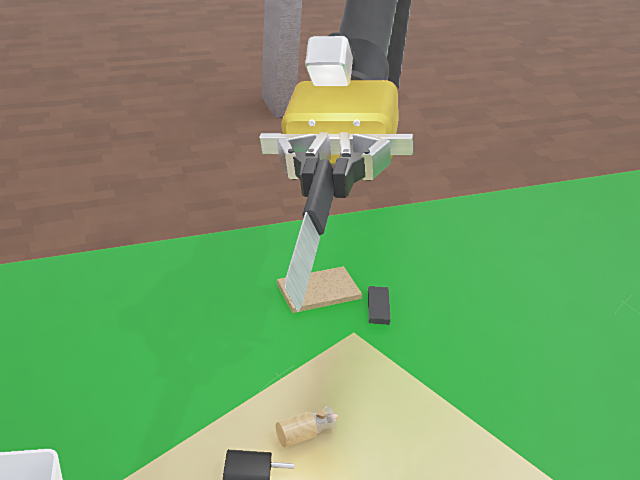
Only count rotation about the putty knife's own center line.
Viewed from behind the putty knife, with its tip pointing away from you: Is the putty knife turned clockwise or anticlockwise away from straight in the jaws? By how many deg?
clockwise, 18 degrees
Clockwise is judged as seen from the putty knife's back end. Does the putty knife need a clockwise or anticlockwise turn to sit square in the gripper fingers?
anticlockwise
